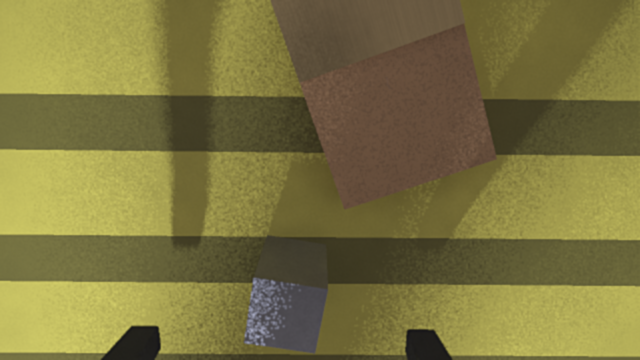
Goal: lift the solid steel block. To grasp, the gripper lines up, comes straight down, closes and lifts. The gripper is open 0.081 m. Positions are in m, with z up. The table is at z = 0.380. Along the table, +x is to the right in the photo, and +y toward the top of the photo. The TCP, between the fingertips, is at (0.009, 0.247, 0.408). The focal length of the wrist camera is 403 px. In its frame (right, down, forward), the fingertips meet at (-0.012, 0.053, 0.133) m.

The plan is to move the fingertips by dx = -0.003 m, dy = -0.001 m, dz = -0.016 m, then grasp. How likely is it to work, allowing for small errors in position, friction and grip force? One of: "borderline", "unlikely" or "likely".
borderline

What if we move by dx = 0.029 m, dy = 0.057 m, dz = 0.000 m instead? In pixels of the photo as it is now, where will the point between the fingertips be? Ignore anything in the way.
(376, 173)
